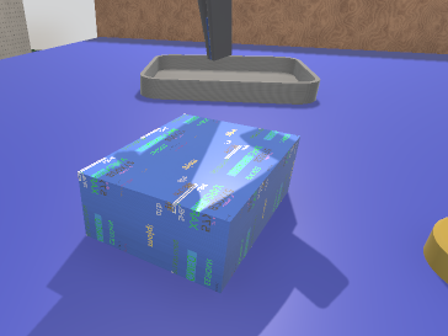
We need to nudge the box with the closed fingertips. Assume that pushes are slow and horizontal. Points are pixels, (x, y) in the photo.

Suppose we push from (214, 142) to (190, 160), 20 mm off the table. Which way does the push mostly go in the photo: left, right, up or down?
left

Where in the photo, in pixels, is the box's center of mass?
(198, 183)

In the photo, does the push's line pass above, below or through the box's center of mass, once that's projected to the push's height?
Above it

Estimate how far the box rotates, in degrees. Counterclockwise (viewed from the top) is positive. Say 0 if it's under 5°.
14
